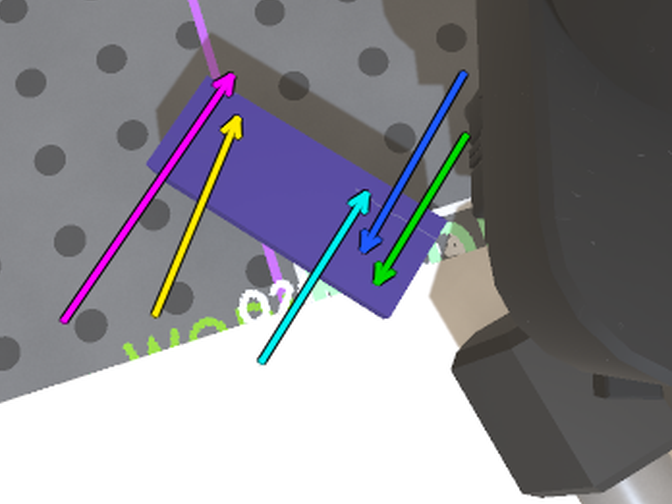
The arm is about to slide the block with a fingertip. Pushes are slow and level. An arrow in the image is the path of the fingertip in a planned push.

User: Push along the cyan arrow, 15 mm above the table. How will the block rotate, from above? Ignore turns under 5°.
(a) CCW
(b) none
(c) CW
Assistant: a
